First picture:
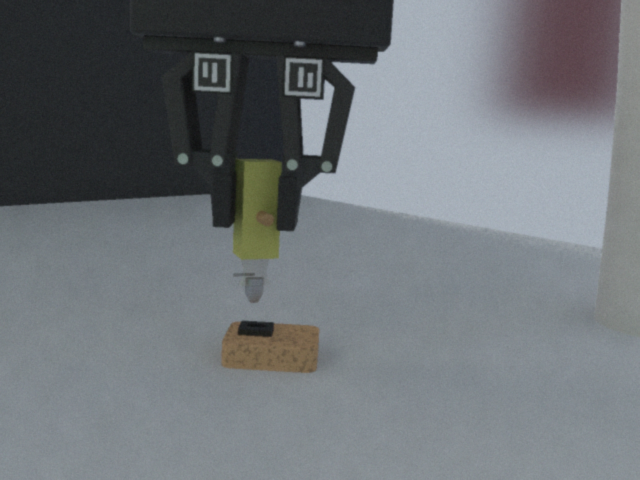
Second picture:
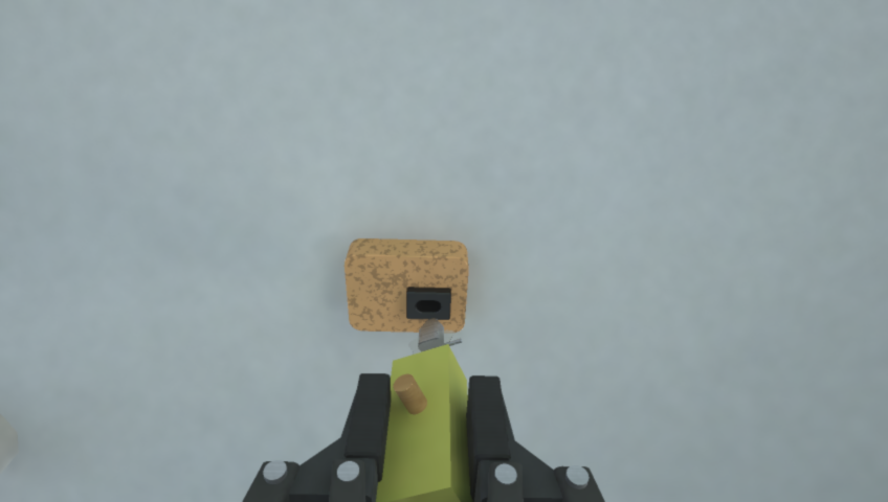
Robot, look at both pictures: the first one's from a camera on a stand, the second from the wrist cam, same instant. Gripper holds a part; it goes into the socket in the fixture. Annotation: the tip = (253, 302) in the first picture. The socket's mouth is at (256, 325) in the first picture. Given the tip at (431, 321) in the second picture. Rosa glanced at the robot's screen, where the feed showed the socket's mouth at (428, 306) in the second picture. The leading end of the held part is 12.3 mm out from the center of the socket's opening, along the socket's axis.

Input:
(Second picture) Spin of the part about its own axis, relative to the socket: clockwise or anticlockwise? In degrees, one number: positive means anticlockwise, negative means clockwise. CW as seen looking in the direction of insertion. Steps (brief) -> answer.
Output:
Across its tip, its midline runs from (425, 323) to (437, 320)
Matched to the socket, that would run from (425, 321) to (437, 321)
So it's rolled about 23° anticlockwise
=> +23
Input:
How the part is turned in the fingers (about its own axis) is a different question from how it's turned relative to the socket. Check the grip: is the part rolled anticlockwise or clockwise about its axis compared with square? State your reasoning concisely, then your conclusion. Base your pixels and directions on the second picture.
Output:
Across its tip, its midline runs from (425, 323) to (437, 320)
Square in the fingers, that would run from (425, 321) to (437, 321)
So it's rolled about 23° anticlockwise
=> anticlockwise
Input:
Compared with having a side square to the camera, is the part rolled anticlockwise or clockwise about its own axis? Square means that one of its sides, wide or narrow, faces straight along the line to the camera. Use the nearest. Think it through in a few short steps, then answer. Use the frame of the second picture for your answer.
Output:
Across its tip, its midline runs from (425, 323) to (437, 320)
Square to the camera, that would run from (425, 321) to (437, 321)
So it's rolled about 23° anticlockwise
=> anticlockwise
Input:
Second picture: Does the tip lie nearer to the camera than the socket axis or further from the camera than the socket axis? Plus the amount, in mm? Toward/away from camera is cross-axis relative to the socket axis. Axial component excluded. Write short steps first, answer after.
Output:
The second picture: tip at (431, 321), socket at (428, 306)
The first picture: tip at (253, 302), socket at (256, 325)
Let g be the gap along the axis, d the offset away from the second picture's camera, and s the offset to the right in the second picture
s ≈ 1.2 mm
In the second picture it looks 5.0 mm out along the axis: 0.62 g + 0.79 d = 5.0
In the first picture it looks 10.8 mm out along the axis: 0.95 g + 0.31 d + 0.03 s = 10.8
Solving: g = 12.5 mm, d = -3.4 mm
=> nearer, 3.4 mm
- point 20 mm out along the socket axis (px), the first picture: (257, 284)
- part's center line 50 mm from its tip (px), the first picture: (257, 197)
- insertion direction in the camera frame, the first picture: [-0.05, 0.98, 0.19]
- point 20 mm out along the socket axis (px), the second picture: (427, 344)
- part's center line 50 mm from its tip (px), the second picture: (428, 449)
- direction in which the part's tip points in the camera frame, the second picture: [0.00, -0.52, 0.85]
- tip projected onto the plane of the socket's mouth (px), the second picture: (432, 299)
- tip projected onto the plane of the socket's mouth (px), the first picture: (252, 327)
